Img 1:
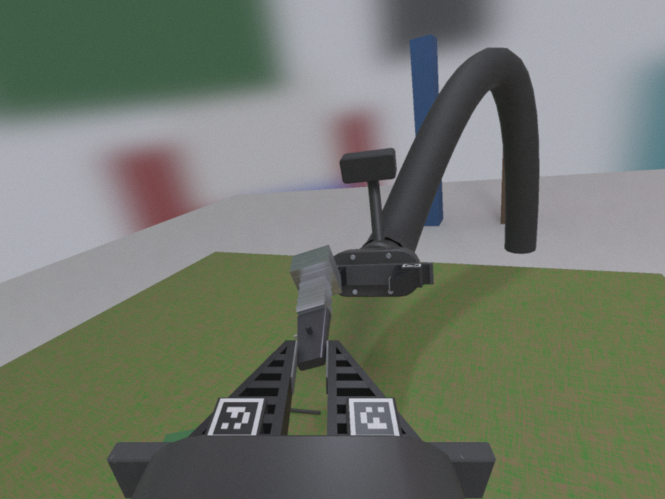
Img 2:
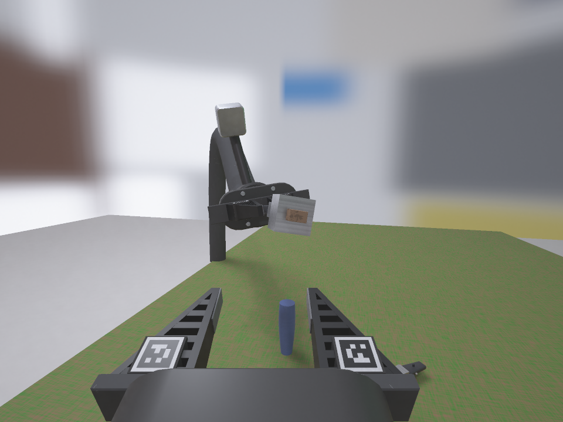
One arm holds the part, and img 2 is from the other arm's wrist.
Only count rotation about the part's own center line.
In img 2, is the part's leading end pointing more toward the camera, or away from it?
Toward

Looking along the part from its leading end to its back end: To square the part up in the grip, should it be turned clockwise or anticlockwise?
Anticlockwise

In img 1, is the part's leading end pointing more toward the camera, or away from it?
Away

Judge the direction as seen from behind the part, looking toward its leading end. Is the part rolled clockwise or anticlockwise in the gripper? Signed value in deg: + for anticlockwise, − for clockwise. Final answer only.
19
